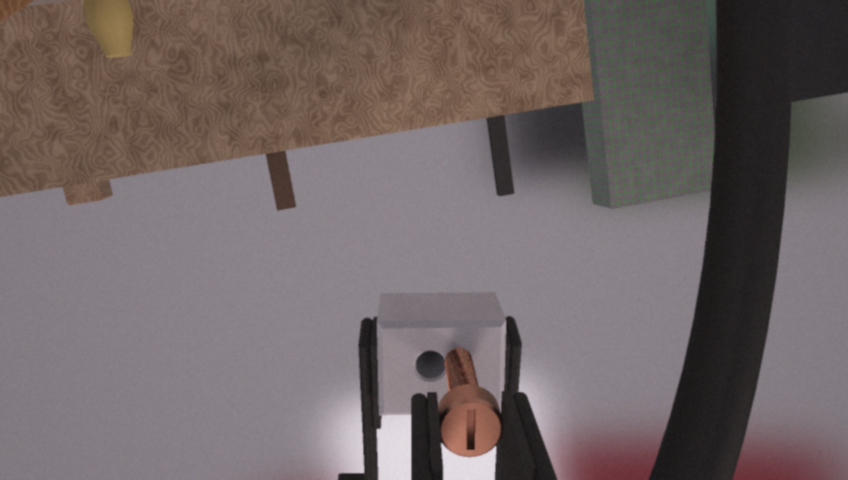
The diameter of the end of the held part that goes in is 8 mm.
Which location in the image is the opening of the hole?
(430, 365)

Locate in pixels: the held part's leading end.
(458, 359)

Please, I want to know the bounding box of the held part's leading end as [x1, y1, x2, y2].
[445, 347, 471, 372]

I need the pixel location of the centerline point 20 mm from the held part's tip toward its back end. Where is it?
(464, 393)

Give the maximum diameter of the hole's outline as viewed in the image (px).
31 px

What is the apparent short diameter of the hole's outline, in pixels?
28 px

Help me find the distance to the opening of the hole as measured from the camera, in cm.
19.1 cm

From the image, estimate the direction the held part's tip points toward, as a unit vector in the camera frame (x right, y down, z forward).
[-0.02, -0.25, 0.97]

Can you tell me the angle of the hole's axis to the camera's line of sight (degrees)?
25 degrees

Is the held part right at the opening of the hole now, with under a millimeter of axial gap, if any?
Yes

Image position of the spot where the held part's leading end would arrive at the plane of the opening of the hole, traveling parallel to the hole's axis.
(458, 358)

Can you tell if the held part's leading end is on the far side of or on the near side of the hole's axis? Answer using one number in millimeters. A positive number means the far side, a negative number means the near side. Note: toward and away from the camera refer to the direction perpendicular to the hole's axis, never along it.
-1

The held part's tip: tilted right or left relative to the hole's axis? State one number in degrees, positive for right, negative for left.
0
